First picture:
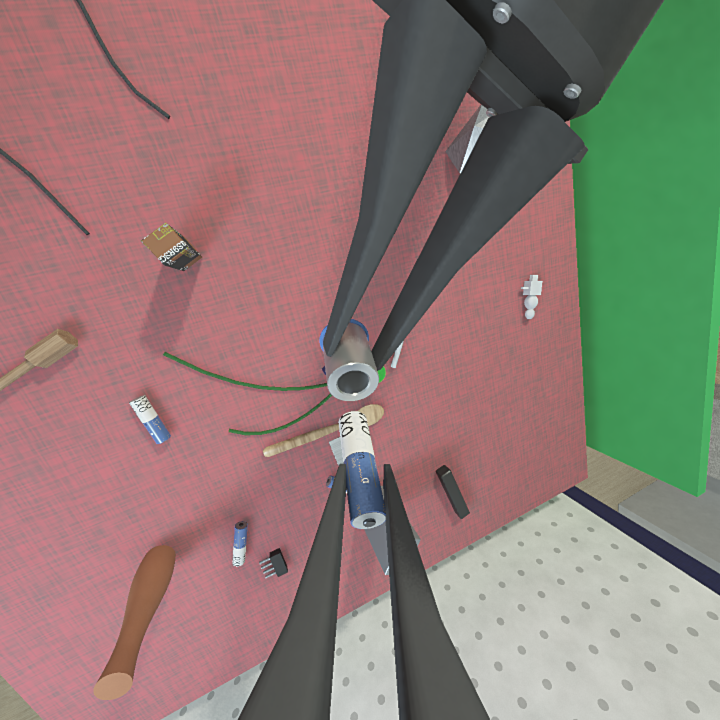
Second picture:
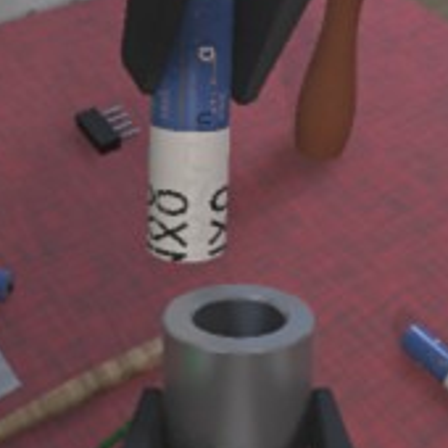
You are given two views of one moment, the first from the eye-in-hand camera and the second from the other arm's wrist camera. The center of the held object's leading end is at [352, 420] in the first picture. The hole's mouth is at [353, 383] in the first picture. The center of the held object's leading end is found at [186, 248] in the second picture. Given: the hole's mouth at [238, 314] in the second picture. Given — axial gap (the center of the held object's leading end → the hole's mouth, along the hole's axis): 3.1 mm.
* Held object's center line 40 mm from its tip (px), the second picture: [192, 33]
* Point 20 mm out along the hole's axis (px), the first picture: [360, 416]
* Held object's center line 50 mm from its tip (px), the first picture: [369, 521]

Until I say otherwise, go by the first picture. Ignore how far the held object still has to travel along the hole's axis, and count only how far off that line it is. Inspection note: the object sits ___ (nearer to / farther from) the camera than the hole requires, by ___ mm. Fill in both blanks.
Farther from, 23 mm

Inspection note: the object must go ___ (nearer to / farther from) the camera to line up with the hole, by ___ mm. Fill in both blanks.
Nearer to, 23 mm
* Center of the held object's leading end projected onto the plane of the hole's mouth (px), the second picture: [186, 264]
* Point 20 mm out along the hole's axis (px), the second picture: [241, 194]
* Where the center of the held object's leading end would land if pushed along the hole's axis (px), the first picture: [351, 415]
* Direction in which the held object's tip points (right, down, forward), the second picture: [-0.04, 0.98, 0.20]

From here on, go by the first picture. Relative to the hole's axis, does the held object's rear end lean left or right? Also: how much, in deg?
Left, 1°

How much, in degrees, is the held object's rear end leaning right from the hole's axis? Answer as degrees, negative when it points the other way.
-1

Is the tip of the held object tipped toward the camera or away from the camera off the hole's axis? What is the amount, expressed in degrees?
Away, 1°
